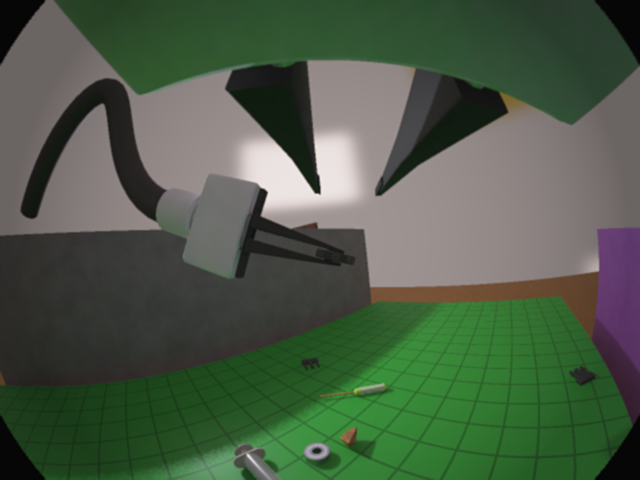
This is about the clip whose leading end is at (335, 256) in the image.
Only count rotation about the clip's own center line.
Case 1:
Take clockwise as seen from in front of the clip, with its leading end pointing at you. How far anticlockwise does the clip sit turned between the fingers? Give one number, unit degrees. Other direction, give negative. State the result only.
2
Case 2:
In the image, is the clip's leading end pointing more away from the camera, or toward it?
Toward
